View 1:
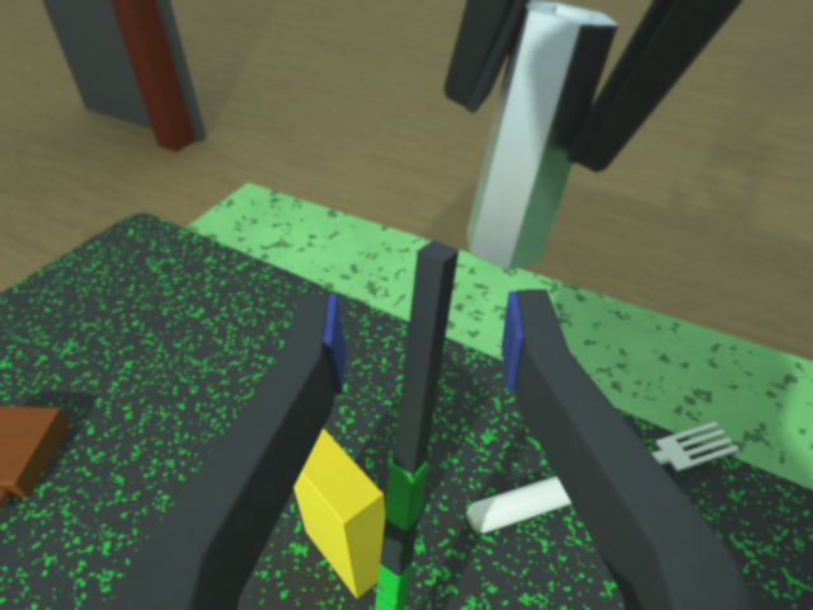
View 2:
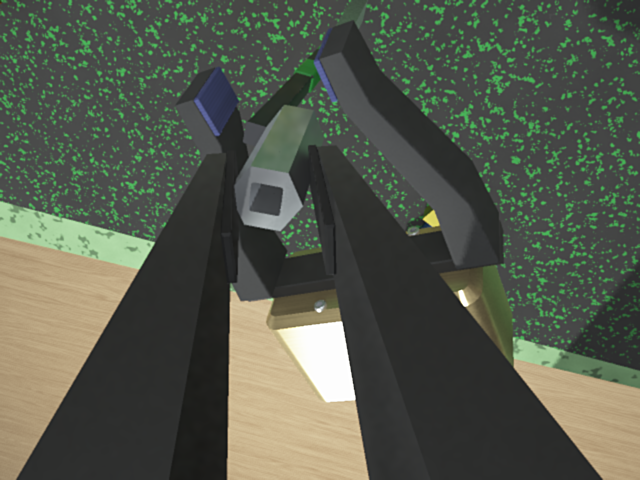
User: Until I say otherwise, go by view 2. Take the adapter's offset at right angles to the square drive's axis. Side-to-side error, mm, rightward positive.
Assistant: 12.0 mm
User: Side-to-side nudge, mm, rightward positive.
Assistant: -12.0 mm
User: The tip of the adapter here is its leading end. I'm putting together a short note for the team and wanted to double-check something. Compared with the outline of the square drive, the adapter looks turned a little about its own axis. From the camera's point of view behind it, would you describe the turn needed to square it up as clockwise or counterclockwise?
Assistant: Clockwise
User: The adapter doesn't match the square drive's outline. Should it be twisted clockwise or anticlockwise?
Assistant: clockwise
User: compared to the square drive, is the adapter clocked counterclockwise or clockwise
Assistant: counterclockwise
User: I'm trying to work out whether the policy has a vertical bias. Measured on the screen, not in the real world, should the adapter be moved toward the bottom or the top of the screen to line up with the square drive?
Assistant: Bottom
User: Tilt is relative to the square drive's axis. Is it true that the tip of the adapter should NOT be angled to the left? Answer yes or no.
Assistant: yes
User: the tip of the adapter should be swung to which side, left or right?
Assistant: right
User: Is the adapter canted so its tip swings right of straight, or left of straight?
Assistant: Left
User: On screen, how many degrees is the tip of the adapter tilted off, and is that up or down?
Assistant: 2°, up
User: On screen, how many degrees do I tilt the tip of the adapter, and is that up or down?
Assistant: 2°, down
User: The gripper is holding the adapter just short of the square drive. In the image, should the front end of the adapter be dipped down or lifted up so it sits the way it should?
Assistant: down
